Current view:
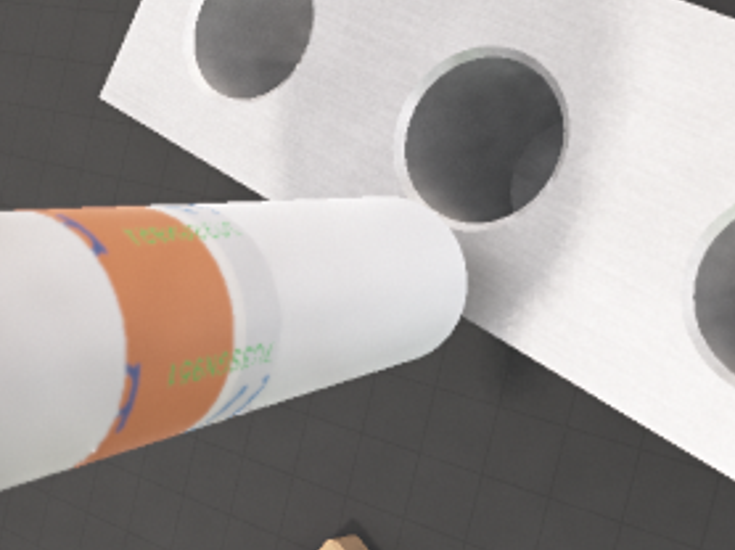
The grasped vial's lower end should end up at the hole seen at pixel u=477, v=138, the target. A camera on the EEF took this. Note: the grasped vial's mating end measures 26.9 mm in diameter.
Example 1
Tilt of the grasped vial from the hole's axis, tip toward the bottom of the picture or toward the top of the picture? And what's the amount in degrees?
9° up

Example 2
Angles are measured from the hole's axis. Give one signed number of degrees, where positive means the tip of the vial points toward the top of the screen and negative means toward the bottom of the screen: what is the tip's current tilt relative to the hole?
9

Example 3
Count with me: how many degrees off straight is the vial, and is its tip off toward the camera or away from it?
4 degrees, away from the camera.

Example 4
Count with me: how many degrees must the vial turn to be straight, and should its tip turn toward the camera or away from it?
4 degrees, toward the camera.

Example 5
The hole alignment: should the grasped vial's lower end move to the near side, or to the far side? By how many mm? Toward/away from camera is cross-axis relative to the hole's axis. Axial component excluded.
3 mm to the near side

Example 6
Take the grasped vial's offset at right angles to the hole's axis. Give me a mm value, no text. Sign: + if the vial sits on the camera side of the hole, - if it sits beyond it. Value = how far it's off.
-3

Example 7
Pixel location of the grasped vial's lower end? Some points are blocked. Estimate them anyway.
(391, 279)

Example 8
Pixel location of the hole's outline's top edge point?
(505, 56)

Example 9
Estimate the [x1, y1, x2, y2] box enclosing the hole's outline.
[401, 54, 559, 222]

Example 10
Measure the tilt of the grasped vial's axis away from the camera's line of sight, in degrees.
27

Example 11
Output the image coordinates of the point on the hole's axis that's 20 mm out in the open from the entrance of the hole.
(423, 112)

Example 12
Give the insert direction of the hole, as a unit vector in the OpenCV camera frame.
[0.59, 0.08, 0.81]

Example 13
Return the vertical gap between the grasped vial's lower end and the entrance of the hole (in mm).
7

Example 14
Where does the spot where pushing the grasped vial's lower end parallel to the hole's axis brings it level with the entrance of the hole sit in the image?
(410, 282)

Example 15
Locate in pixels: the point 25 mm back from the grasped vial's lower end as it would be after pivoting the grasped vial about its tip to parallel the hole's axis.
(311, 263)
